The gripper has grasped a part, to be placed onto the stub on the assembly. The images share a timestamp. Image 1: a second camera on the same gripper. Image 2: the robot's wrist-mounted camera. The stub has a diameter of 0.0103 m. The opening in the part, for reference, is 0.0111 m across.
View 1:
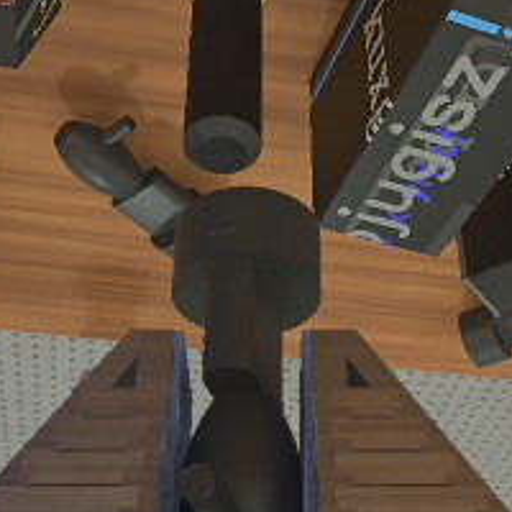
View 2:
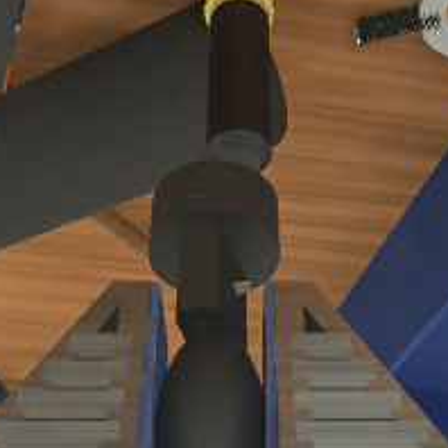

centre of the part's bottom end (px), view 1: (247, 232)
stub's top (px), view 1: (221, 156)
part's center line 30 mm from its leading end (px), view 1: (243, 449)
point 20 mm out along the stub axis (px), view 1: (216, 278)
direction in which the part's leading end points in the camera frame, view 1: [0.00, -0.85, 0.53]
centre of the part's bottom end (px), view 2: (215, 204)
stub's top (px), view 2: (239, 162)
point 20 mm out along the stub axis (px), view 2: (239, 268)
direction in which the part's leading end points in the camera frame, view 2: [0.00, -0.79, 0.61]
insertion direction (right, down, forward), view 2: [0.00, -0.82, 0.57]
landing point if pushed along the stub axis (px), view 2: (216, 150)
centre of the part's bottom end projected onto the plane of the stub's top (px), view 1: (249, 170)

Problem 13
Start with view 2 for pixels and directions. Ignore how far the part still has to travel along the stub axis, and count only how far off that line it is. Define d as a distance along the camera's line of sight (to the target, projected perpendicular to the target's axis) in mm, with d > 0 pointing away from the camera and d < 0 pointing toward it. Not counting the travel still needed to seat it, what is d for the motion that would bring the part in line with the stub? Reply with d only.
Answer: 3

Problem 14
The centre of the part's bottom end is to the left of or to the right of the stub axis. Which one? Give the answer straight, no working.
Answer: left

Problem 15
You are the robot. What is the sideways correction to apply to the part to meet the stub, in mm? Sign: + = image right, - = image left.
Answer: +4 mm

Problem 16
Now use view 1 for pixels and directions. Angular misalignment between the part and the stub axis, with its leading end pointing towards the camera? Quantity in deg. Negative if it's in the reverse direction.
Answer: 3

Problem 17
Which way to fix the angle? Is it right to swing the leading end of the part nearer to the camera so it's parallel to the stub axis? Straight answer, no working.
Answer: no
